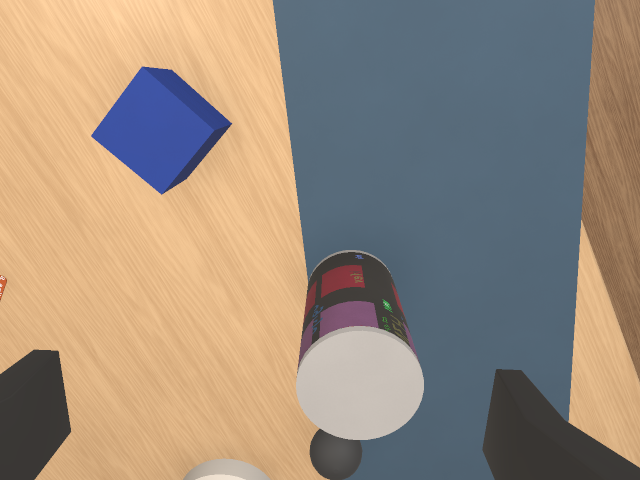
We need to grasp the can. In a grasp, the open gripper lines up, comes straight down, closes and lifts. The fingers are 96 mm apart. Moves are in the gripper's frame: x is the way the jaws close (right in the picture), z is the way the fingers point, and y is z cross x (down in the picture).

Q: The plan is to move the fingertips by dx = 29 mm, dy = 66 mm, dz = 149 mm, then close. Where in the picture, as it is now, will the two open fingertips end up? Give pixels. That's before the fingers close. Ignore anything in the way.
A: [271, 333] and [440, 340]

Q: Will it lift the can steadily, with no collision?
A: Yes.

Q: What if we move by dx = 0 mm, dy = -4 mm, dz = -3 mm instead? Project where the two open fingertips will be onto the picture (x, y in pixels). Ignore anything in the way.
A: [55, 383] and [495, 402]

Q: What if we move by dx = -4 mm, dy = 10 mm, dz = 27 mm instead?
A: [105, 365] and [439, 379]

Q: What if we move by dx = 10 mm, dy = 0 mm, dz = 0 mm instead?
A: [108, 394] and [533, 413]

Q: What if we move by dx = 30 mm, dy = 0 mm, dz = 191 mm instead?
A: [282, 202] and [439, 208]
